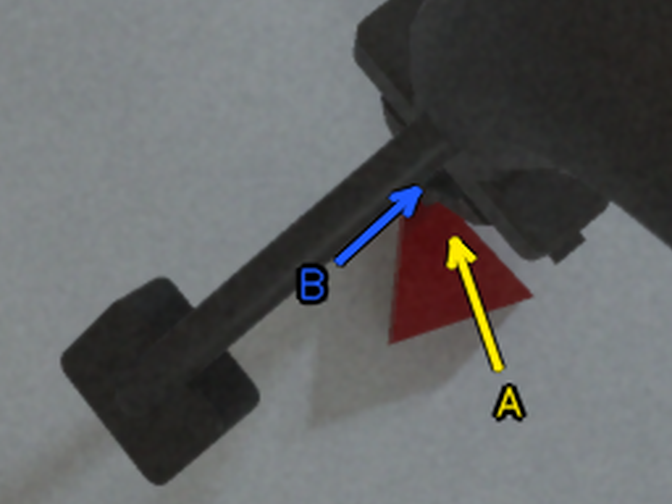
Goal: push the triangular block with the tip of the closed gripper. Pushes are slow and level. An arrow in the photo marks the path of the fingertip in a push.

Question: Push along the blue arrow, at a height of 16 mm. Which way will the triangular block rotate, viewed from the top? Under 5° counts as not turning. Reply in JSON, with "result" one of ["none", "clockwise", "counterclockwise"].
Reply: {"result": "clockwise"}
